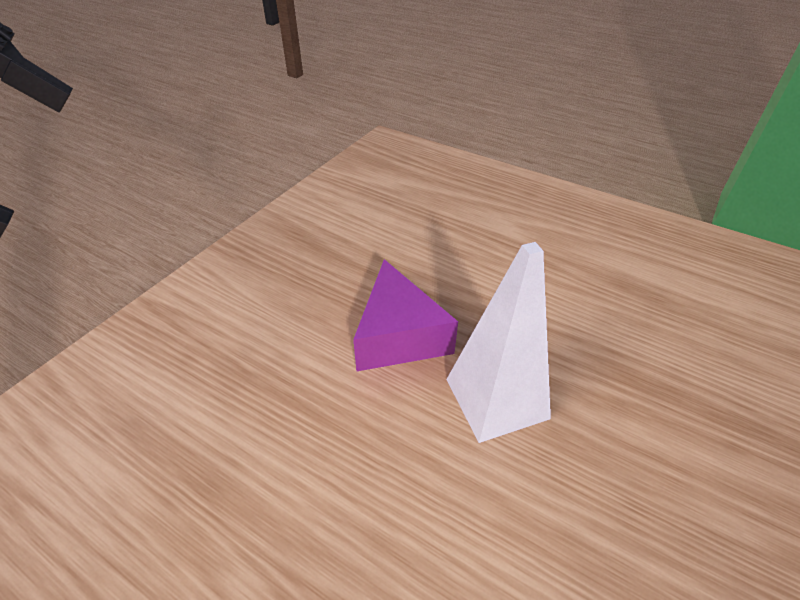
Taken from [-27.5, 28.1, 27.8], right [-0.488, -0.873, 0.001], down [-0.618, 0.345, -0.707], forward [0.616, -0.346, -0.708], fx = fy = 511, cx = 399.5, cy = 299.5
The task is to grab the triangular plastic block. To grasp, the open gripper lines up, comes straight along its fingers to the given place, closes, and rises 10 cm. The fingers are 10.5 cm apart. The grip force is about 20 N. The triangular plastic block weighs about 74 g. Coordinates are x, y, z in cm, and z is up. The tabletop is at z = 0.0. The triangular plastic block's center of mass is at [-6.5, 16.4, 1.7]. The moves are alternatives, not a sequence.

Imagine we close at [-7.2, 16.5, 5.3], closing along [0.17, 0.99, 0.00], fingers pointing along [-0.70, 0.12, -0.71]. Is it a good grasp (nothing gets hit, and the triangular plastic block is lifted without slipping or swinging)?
No

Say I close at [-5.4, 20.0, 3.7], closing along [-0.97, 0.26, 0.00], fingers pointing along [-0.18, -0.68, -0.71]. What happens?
The fingers miss it, and close on air.
